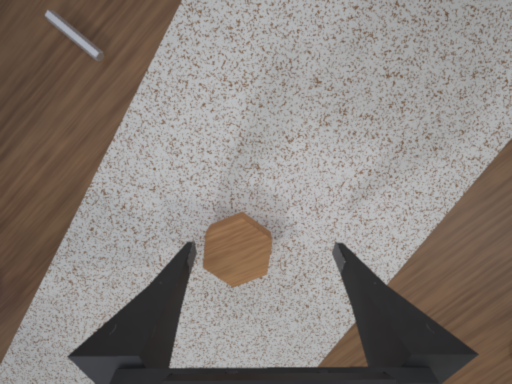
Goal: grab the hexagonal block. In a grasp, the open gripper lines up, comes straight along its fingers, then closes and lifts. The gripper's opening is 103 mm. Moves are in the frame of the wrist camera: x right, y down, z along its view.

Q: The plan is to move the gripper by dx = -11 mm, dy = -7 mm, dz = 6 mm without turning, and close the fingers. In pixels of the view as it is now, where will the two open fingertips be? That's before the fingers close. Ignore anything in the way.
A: [183, 235] and [316, 236]

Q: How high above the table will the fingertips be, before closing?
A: 14 mm

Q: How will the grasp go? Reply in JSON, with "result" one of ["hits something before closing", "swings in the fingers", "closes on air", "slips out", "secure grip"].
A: {"result": "secure grip"}
